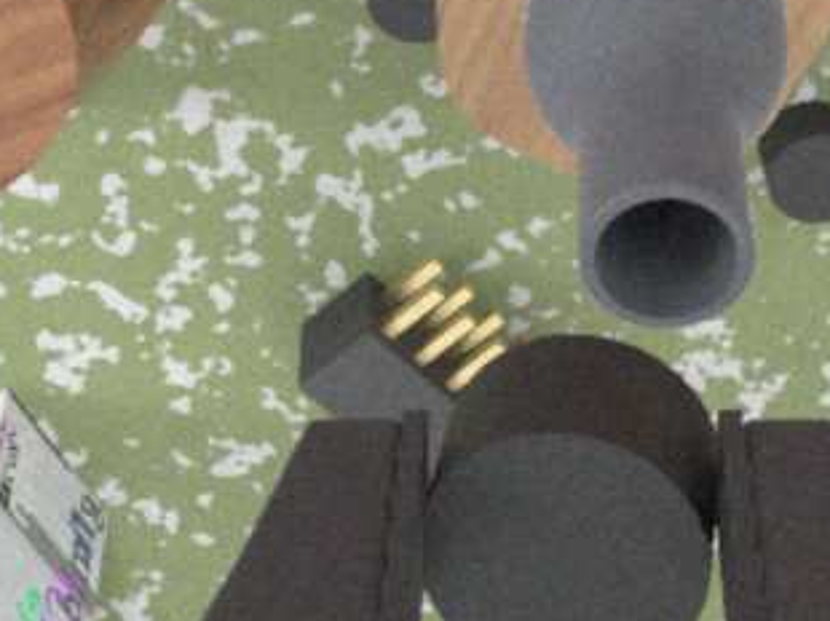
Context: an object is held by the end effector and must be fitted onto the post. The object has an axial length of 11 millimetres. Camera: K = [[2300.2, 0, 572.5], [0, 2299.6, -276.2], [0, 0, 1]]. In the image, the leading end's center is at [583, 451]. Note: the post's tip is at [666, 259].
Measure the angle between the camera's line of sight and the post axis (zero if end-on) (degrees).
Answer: 36
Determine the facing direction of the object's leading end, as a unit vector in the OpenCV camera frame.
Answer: [0.11, -0.30, 0.95]
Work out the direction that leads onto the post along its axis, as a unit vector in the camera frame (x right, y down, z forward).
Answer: [0.01, -0.39, 0.92]
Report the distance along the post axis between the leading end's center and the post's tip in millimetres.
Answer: 28.7 mm
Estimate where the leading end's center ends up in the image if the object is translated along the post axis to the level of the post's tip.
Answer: [583, 195]
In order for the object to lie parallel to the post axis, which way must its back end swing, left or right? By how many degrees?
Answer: 6° right
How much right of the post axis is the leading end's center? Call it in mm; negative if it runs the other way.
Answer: -6.2
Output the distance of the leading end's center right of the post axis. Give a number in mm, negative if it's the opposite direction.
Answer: -6.2
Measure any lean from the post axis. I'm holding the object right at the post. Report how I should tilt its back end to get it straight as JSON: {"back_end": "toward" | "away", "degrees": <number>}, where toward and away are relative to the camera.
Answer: {"back_end": "away", "degrees": 6}
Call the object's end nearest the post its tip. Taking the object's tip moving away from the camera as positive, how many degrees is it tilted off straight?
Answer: 6°
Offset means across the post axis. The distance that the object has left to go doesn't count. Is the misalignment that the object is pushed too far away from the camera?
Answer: No
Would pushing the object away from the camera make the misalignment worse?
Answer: No
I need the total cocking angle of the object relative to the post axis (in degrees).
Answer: 9
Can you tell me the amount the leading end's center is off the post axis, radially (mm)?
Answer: 8.7
